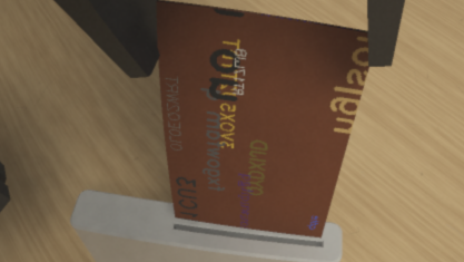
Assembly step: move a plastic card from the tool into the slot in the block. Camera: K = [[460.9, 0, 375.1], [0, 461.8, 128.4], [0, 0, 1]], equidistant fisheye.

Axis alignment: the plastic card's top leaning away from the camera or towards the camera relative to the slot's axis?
Away

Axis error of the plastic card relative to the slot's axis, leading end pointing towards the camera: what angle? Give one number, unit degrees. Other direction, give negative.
+6

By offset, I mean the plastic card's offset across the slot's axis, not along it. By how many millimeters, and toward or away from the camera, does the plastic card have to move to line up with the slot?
2 mm toward the camera.

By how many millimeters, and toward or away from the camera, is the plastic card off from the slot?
2 mm away from the camera.

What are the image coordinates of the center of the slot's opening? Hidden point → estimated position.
(246, 235)

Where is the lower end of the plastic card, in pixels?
(247, 228)

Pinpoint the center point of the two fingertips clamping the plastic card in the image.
(257, 53)

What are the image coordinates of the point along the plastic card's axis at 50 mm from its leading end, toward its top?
(254, 126)

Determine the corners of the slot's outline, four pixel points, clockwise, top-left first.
(175, 223), (321, 240), (321, 245), (173, 227)

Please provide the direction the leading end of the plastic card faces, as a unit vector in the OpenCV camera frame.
[-0.24, 0.72, 0.65]

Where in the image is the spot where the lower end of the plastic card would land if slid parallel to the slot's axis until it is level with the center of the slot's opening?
(247, 230)
